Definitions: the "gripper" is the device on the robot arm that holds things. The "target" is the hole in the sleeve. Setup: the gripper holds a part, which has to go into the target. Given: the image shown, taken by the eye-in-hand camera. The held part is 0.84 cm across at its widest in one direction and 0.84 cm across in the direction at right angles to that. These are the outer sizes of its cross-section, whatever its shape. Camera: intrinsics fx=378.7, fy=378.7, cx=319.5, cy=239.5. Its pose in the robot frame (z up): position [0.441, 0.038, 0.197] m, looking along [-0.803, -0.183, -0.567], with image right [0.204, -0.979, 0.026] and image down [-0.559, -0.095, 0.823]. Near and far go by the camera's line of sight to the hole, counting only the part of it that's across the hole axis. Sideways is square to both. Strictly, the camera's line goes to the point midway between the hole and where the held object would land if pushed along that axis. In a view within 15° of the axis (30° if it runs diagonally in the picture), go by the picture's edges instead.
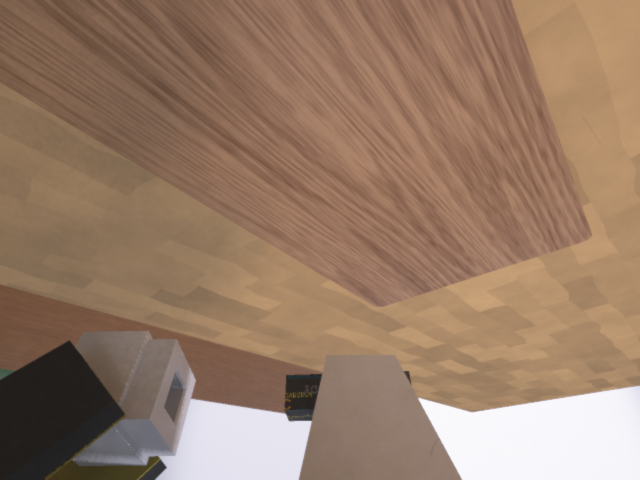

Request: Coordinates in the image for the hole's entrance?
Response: (176, 396)
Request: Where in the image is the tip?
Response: (287, 398)
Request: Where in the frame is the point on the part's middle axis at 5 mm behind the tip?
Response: (307, 397)
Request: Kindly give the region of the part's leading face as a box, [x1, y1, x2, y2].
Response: [284, 375, 290, 421]
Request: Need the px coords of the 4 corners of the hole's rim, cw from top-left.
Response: (176, 370), (185, 388), (175, 423), (165, 405)
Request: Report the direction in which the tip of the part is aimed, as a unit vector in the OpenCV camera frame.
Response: [-1.00, 0.05, 0.04]
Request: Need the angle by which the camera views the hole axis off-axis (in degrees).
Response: 69
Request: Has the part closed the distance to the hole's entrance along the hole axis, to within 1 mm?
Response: no
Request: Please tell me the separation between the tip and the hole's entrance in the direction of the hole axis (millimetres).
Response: 28
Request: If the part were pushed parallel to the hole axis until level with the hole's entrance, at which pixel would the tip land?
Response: (177, 399)
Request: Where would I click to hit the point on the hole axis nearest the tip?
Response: (287, 395)
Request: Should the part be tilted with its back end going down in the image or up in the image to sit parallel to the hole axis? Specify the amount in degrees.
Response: 1° down
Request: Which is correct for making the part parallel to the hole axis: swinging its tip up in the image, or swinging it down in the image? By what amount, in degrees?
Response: 1° up
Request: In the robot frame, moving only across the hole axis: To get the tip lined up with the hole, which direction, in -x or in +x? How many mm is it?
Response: 1 mm +x
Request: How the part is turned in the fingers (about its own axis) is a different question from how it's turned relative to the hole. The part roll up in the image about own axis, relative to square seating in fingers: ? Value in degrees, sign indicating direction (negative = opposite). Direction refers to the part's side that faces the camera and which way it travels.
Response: -12
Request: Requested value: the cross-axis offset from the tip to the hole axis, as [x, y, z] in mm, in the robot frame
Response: [1.4, 0.3, -0.4]
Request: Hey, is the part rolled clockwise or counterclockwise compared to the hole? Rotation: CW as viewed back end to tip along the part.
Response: counterclockwise
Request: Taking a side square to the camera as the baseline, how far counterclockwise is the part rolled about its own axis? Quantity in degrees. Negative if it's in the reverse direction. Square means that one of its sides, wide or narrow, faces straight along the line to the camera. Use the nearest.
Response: -20
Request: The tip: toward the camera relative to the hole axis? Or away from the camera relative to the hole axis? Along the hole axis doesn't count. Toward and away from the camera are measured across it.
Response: away
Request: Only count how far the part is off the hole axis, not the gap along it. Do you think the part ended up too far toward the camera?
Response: No
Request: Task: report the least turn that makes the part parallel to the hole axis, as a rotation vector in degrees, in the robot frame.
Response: [0, 0, -2]
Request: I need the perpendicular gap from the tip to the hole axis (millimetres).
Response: 1
